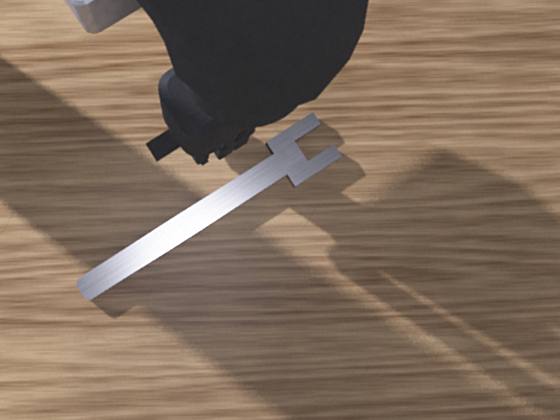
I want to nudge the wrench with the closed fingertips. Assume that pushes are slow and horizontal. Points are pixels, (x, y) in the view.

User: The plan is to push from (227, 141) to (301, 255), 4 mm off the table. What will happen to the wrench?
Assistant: It slides, and turns clockwise by about 40° (seen from above).
